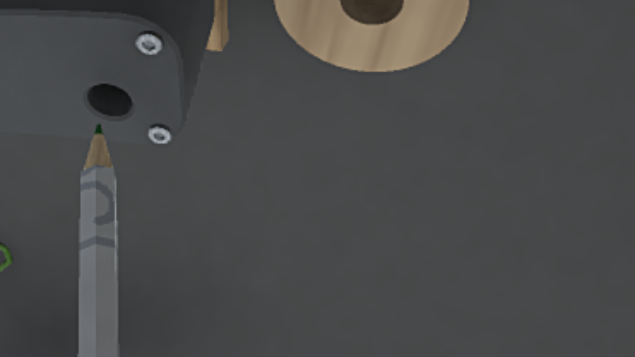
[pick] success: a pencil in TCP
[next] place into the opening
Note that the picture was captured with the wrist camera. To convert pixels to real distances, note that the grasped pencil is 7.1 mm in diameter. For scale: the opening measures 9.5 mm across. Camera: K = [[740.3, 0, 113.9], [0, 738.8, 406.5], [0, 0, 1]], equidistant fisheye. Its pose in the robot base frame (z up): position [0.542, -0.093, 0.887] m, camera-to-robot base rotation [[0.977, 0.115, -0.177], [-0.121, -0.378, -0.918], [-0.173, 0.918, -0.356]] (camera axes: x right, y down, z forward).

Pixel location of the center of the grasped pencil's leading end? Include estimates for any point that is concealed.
(98, 125)
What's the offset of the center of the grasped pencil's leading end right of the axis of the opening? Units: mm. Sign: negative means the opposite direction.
0
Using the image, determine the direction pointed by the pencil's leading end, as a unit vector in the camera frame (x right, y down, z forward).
[-0.01, -0.94, 0.34]
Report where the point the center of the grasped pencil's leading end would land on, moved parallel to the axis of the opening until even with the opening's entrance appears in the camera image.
(108, 98)
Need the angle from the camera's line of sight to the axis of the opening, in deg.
48
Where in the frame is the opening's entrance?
(108, 102)
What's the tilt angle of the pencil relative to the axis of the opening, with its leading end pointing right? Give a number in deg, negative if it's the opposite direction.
-15
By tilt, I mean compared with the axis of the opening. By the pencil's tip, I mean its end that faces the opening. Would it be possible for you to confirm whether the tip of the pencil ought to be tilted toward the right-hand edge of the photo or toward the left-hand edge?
It ought to be tilted toward the right-hand edge.
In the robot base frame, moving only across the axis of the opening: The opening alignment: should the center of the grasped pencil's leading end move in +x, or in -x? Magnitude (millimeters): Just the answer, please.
0 mm
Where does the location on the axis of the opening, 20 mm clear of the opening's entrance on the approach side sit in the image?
(82, 175)
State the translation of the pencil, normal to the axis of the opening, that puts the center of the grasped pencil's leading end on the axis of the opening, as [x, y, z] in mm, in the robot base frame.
[-0.1, -1.2, 0.0]
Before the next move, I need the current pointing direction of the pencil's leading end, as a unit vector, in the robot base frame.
[-0.18, 0.04, -0.98]
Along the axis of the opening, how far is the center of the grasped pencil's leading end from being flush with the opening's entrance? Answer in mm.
8 mm
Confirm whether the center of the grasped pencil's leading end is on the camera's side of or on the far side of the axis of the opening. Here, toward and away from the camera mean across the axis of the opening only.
camera's side
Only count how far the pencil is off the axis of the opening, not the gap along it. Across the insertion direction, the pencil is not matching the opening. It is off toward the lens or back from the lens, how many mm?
Toward the lens, 1 mm.
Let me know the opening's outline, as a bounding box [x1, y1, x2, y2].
[86, 86, 131, 118]
